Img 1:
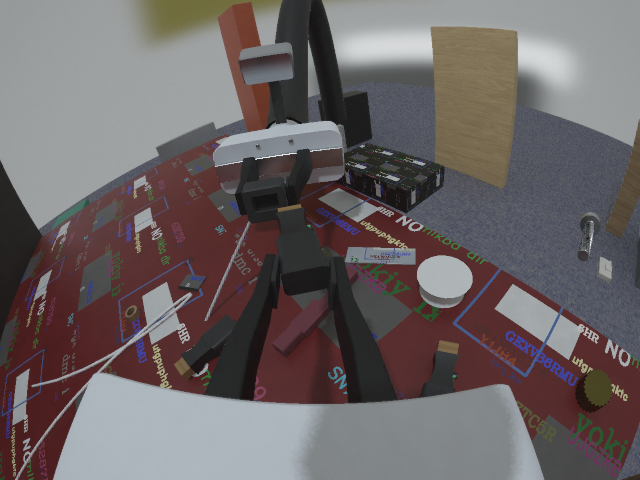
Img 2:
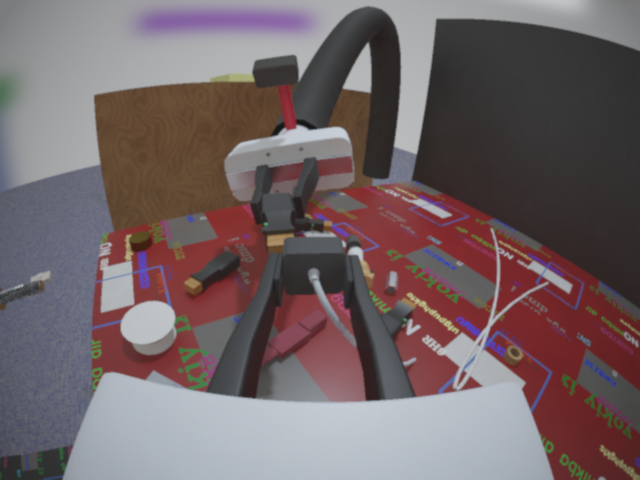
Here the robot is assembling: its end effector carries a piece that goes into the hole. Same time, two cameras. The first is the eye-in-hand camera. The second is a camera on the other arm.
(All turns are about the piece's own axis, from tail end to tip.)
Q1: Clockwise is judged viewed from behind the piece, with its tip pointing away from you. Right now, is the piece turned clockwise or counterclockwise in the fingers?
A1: counterclockwise

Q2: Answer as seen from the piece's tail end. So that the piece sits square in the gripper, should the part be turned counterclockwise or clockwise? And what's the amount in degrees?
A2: 8.7° clockwise

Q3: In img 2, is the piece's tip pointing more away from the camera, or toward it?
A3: toward
